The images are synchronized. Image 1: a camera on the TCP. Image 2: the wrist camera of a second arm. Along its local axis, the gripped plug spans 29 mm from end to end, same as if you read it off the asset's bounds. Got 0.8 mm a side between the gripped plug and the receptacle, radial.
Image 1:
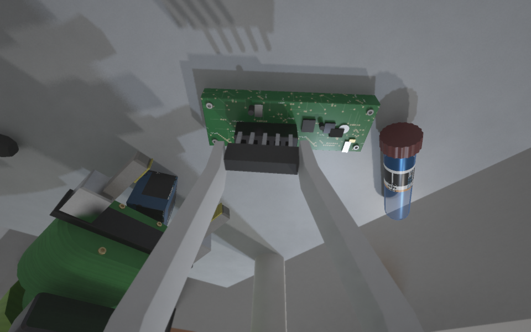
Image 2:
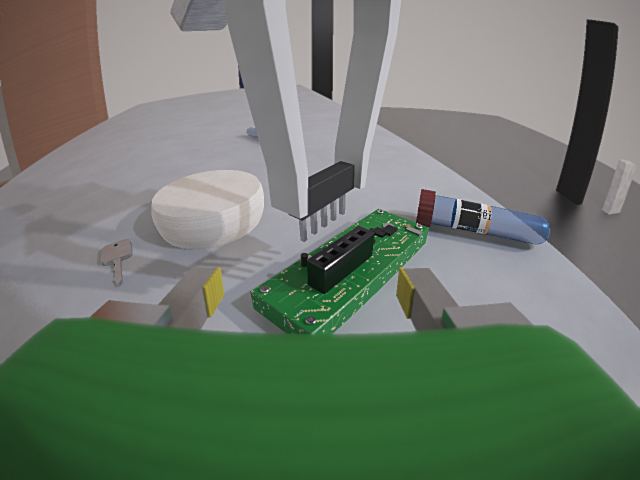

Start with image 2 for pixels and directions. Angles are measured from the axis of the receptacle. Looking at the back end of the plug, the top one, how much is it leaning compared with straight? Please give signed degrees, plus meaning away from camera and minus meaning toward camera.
-3°
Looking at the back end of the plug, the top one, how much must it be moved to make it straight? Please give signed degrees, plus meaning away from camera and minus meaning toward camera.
+3°
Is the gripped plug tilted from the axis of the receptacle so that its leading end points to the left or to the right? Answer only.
right
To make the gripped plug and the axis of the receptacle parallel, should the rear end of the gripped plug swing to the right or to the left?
right
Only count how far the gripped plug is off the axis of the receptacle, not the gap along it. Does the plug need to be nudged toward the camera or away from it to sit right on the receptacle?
Toward it
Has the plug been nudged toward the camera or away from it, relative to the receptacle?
Away from it
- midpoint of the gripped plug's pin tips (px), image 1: x=265, y=134
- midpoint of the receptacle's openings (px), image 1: x=265, y=143
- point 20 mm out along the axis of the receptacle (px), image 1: x=264, y=163
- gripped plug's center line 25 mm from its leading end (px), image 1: x=261, y=161
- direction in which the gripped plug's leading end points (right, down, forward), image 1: [0.08, -0.71, 0.70]
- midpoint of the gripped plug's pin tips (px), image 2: x=324, y=226
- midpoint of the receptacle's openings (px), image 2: x=343, y=244
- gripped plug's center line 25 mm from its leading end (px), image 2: x=322, y=183
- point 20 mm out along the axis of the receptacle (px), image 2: x=344, y=210
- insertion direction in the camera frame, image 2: [0.00, 0.84, 0.55]
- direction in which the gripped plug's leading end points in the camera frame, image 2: [0.03, 0.81, 0.58]
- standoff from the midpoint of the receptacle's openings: 7 mm
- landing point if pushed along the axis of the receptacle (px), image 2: x=324, y=236
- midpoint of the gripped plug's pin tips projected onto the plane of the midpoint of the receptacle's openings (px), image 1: x=265, y=128
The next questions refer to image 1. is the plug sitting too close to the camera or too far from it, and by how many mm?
too close to the camera, 13 mm
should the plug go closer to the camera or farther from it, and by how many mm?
farther from the camera, 13 mm
